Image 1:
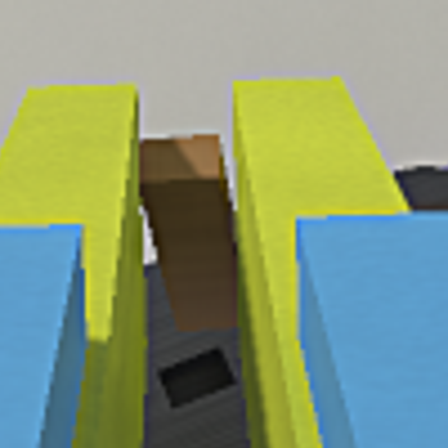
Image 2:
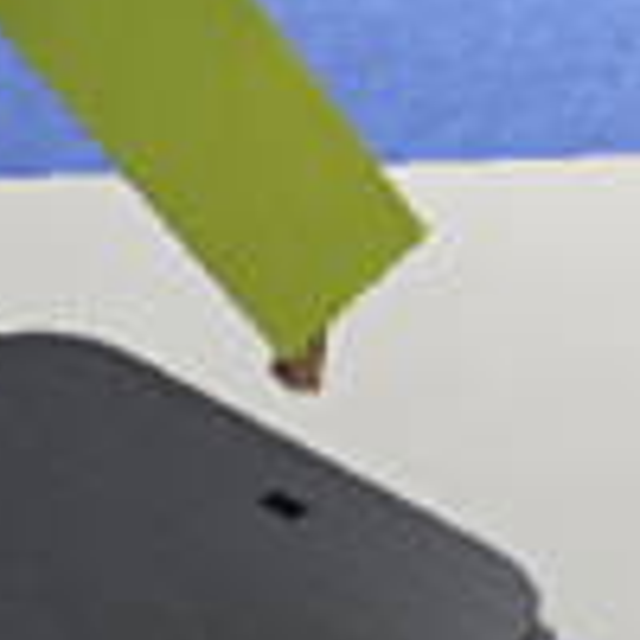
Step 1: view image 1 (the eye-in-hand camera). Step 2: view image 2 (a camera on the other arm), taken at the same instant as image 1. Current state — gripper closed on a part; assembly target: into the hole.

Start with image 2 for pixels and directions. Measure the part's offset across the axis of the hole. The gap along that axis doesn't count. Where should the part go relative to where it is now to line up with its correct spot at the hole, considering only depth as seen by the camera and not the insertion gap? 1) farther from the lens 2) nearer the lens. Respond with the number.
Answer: 1

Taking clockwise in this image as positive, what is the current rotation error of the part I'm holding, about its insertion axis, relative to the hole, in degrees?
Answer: +21°

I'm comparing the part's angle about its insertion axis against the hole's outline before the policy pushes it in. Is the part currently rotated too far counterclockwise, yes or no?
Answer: No.

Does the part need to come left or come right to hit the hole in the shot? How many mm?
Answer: Left, 1.7 mm

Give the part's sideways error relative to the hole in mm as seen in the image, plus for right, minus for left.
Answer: +1.7 mm
